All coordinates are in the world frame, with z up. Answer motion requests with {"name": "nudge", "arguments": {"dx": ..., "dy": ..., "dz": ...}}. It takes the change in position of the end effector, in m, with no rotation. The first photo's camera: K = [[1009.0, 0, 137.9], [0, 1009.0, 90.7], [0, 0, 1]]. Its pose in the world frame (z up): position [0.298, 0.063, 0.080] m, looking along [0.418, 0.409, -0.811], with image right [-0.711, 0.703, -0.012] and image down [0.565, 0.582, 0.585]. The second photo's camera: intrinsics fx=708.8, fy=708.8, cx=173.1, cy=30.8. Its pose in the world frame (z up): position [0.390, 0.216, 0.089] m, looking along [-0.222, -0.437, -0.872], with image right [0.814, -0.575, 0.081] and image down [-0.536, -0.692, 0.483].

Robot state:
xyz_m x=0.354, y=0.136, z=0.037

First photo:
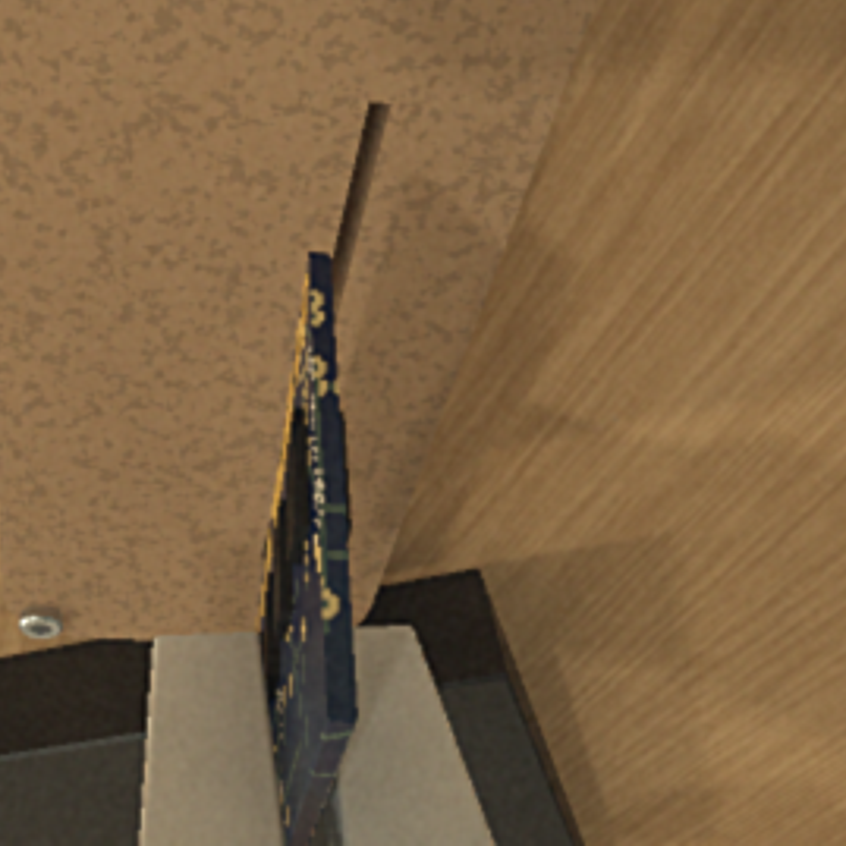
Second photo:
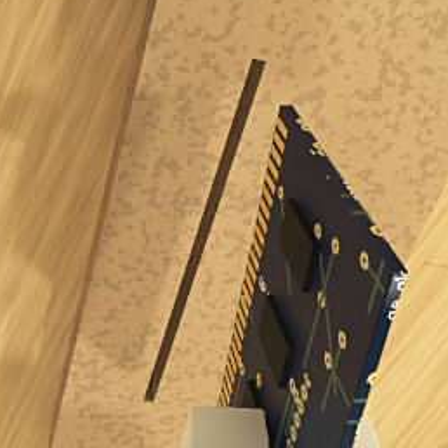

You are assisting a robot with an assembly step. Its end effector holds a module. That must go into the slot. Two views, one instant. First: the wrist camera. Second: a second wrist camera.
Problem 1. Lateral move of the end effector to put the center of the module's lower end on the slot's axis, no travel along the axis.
{"name": "nudge", "arguments": {"dx": -0.003, "dy": 0.004, "dz": 0.000}}
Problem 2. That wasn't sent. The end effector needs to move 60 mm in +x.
{"name": "nudge", "arguments": {"dx": 0.060, "dy": 0.000, "dz": 0.000}}
